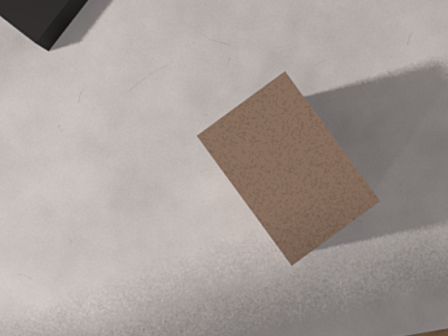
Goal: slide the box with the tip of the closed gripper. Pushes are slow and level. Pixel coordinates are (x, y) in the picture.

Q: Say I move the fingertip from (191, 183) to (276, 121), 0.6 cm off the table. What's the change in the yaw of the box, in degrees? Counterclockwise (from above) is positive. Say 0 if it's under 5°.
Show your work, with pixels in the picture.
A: In the picture, it goes mostly right.
The center of mass is at (290, 173).
The push's line passes above the center of mass.
Pushing right, above the center of mass, turns it clockwise.
Answer: -45
